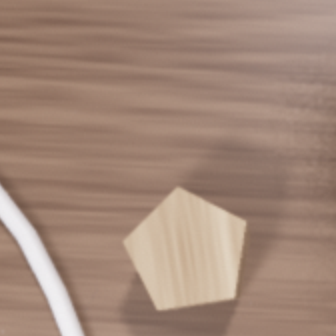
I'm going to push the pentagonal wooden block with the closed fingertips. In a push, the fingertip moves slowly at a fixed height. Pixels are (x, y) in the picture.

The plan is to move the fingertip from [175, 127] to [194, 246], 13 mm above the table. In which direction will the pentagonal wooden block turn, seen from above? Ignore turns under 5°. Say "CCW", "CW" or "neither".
neither
